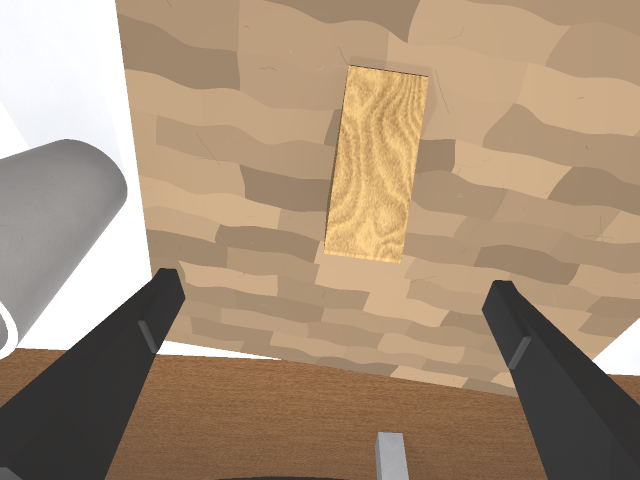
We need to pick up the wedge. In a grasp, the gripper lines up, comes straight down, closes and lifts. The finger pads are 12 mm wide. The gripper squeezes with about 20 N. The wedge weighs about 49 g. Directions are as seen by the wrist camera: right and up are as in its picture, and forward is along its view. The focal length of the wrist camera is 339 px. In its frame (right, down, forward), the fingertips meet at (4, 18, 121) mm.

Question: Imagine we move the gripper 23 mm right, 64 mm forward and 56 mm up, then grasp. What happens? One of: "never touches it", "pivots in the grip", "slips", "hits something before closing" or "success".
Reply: success
